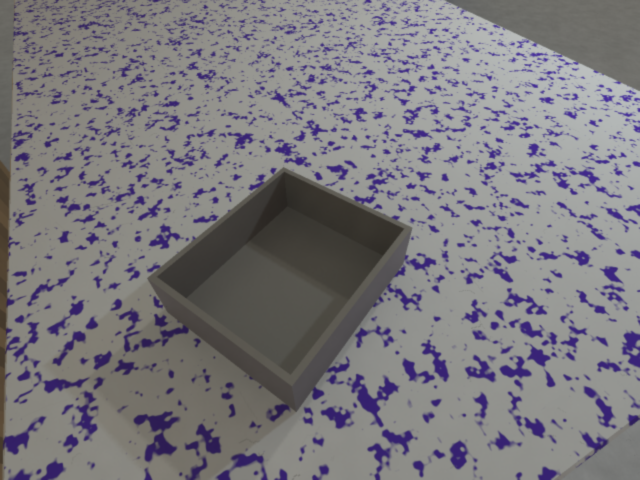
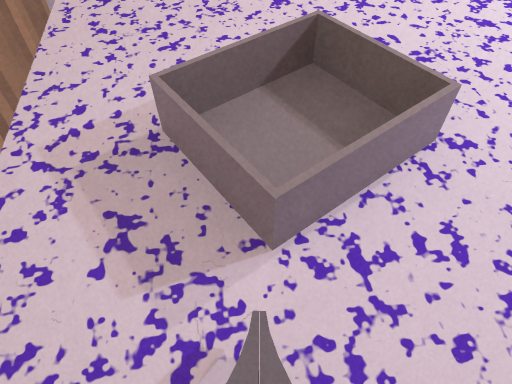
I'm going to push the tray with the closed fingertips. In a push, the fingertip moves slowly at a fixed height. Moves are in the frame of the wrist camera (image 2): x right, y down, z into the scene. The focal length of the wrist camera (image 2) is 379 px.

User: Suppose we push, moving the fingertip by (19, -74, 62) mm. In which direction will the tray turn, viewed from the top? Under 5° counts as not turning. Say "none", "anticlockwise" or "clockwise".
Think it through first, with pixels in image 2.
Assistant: The push goes from (259, 317) to (292, 147).
In image 2, it goes mostly up.
The center of mass is at (298, 118).
The push's line passes through the center of mass.
Pushing up, through the center of mass, slides it with almost no turn.
Answer: none

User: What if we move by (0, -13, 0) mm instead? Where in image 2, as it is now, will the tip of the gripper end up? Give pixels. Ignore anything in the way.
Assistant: (259, 284)
